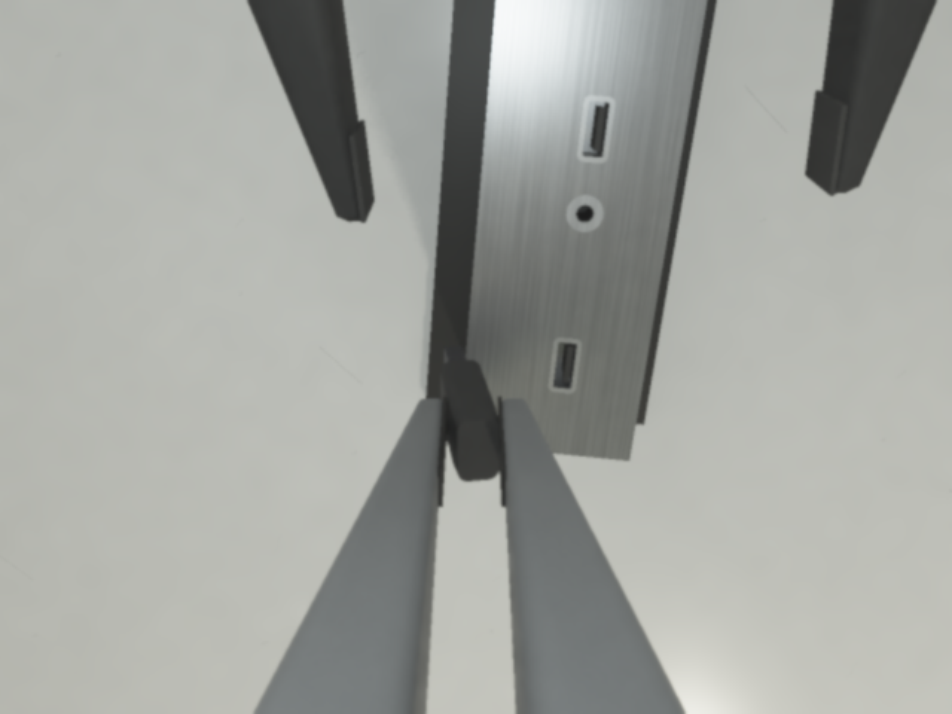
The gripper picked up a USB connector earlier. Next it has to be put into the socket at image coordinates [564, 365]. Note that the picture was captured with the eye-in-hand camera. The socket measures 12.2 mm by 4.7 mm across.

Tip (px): (453, 367)
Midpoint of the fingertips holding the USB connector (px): (472, 413)
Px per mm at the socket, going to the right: 4.0
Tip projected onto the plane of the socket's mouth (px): (454, 363)
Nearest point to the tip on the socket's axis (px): (565, 370)
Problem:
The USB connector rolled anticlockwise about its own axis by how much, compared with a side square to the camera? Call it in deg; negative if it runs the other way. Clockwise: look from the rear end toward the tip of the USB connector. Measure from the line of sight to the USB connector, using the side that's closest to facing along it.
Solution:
-14
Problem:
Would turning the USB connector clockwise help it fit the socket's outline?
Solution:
Yes.
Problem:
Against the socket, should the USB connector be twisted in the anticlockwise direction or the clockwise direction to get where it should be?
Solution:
clockwise
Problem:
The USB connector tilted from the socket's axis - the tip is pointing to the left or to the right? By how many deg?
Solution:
12° left
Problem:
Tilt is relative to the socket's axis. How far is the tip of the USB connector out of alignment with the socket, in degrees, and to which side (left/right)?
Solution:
12 degrees, left
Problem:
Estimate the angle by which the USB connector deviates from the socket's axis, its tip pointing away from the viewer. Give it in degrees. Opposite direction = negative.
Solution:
-6
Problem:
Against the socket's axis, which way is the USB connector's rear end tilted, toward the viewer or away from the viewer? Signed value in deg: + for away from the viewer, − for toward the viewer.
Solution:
6
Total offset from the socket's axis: 27.8 mm
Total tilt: 14°
